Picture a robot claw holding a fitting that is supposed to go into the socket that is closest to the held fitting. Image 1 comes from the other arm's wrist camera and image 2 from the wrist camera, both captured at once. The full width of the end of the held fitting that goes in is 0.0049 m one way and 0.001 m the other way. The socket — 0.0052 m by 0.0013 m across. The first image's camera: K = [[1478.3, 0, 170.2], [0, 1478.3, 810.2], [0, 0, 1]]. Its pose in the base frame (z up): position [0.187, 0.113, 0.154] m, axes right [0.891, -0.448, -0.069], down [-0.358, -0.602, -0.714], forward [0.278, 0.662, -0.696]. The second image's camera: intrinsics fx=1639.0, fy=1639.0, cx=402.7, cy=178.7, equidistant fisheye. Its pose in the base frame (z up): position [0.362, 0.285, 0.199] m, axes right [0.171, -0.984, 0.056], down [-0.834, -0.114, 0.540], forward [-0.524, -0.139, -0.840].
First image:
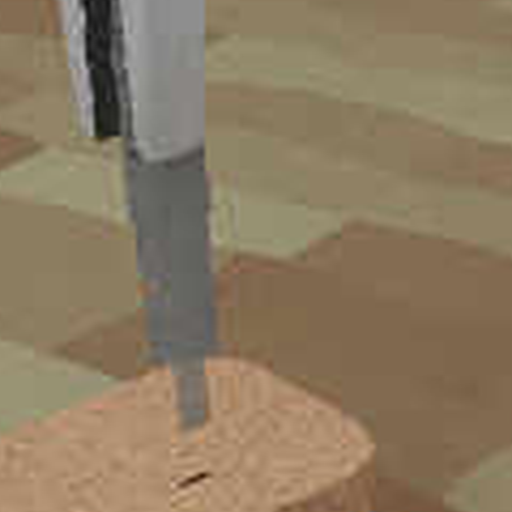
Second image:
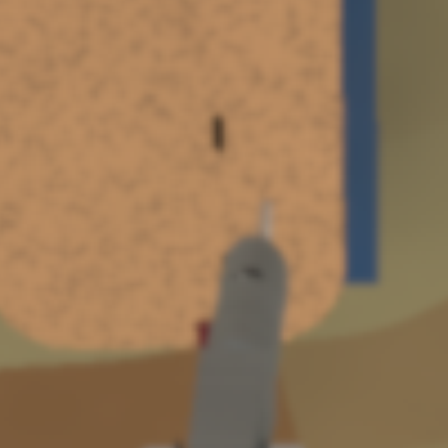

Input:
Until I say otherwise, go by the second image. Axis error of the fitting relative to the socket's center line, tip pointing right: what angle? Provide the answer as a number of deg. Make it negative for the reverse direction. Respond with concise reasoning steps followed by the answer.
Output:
Tip at (266, 216)
30 mm back along its center line: (236, 397)
If it were straight, that would be at (262, 397)
The difference has a component of 25.9 px left
At about 10.79 px/mm, that's 25.9 / 10.79 = 2.4 mm
Its tail end leans asin(2.4 / 30) = 5° that way, so its tip points right
Answer: 5

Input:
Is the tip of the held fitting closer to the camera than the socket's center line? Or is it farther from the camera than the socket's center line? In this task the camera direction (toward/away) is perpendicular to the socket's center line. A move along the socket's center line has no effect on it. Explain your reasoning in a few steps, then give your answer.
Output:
The second image: tip at (266, 216), socket at (218, 133)
The first image: tip at (194, 427), socket at (195, 478)
Let g be the gap along the axis, d the offset away from the second image's camera, and s the offset to the right in the second image
s ≈ 5.7 mm
In the second image it looks 8.5 mm out along the axis: 0.52 g + 0.86 d - 0.03 s = 8.5
In the first image it looks 6.8 mm out along the axis: 0.85 g - 0.26 d - 0.46 s = 6.8
Solving: g = 12.0 mm, d = 2.9 mm
Answer: Farther

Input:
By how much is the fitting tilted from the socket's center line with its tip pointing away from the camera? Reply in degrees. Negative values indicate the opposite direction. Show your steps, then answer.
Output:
Tip at (266, 216)
30 mm back along its center line: (236, 397)
If it were straight, that would be at (262, 397)
The difference has a component of 1.9 px farther from the camera
At about 8.22 px/mm, that's 1.9 / 8.22 = 0.2 mm
Its tail end leans asin(0.2 / 30) = 0° that way
Answer: 0
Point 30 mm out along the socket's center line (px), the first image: (182, 276)
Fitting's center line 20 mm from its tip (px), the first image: (177, 280)
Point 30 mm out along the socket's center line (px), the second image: (206, 292)
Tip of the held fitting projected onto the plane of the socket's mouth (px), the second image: (267, 157)
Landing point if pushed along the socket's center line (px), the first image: (199, 503)
